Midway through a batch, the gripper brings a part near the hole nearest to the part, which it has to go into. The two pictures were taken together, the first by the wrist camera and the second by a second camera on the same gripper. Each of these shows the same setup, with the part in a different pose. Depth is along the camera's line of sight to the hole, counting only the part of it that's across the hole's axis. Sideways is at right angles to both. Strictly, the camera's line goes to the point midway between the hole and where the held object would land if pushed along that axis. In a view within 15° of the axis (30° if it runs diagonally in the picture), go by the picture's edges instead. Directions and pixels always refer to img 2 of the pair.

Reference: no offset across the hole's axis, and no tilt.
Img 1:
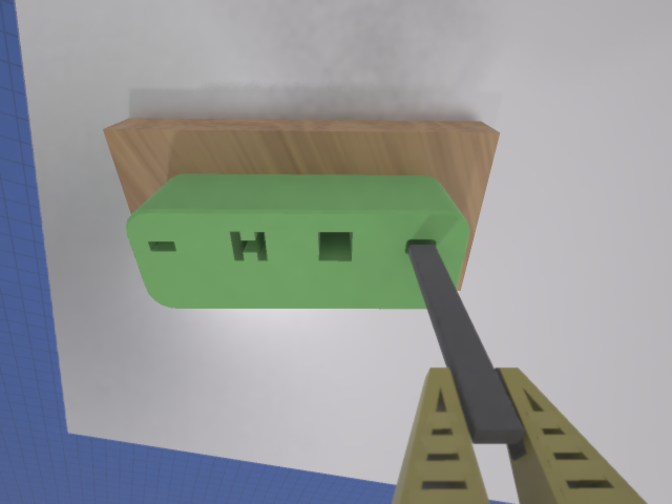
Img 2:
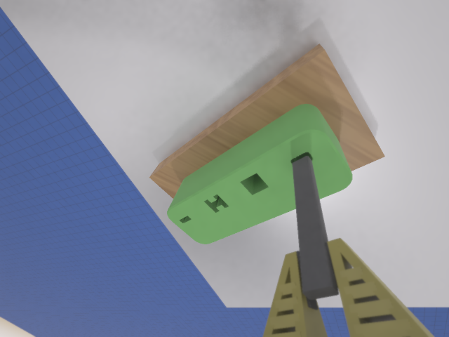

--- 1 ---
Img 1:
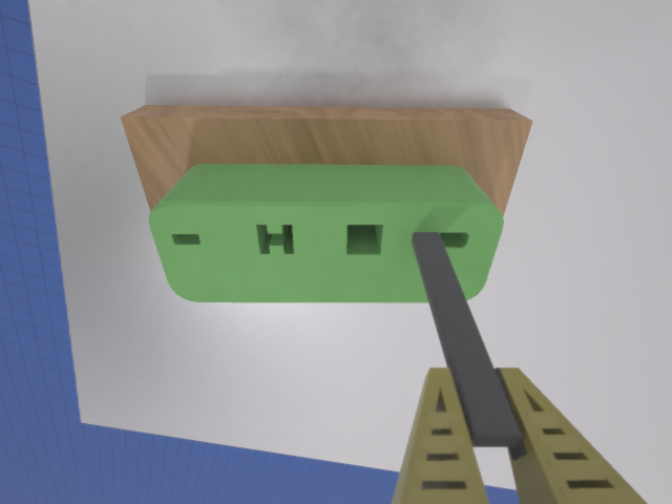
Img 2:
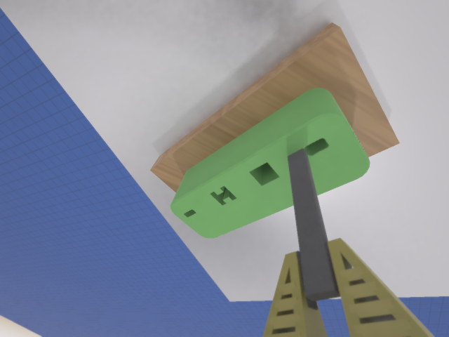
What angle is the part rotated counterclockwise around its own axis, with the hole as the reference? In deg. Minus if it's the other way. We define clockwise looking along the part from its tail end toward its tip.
0.0
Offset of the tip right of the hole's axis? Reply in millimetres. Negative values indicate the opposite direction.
-10.1
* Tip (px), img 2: (297, 155)
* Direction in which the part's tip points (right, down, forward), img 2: [0.12, -0.65, 0.75]
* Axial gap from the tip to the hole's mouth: 0.4 mm
